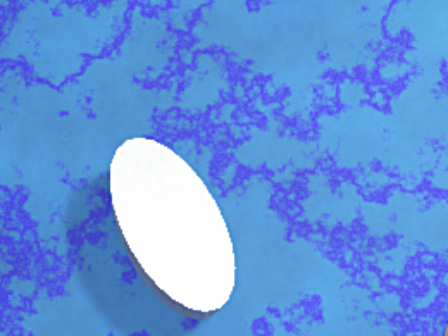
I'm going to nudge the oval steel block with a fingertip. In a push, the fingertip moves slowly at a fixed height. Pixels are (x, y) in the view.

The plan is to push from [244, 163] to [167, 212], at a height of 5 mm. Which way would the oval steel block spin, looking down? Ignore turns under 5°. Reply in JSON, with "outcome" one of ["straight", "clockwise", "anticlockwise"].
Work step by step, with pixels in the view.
In the view, it goes mostly left.
The center of mass is at [170, 232]. Projected to the push's height, it's at [169, 238].
The push's line passes above the center of mass.
Pushing left, above the center of mass, turns it counterclockwise.
Answer: {"outcome": "anticlockwise"}
